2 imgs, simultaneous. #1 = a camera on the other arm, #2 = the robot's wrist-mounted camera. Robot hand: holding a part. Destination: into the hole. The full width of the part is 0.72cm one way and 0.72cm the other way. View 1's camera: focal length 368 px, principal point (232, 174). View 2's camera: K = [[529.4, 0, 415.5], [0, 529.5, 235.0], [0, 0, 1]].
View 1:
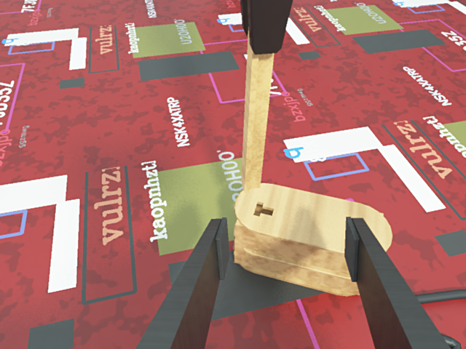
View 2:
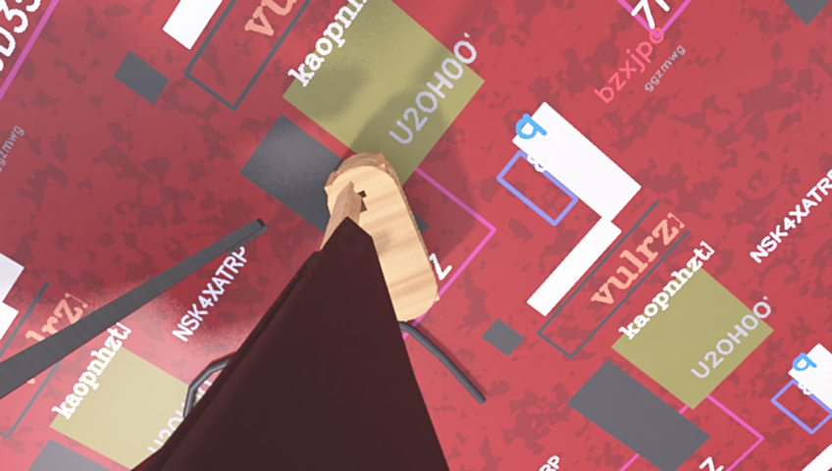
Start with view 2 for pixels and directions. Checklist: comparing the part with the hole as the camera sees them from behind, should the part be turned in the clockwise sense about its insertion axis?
Yes

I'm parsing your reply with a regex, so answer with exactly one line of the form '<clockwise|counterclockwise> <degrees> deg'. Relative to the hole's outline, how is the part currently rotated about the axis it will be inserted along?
counterclockwise 26 deg

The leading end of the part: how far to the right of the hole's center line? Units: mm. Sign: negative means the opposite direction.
-2

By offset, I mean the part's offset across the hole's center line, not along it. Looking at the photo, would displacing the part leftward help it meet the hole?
No

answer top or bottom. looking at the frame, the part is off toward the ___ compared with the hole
top

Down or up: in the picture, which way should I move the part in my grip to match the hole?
down
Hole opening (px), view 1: (264, 210)
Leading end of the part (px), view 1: (251, 185)
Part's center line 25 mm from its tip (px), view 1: (254, 142)
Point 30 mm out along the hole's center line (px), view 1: (270, 163)
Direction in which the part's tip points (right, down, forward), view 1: [-0.02, 0.69, 0.73]
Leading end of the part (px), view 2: (351, 194)
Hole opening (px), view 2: (358, 203)
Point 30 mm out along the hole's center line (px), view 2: (356, 223)
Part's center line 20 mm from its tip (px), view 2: (348, 206)
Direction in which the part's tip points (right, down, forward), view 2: [-0.07, -0.29, 0.95]
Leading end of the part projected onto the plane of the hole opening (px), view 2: (353, 186)
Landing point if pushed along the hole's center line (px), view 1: (249, 205)
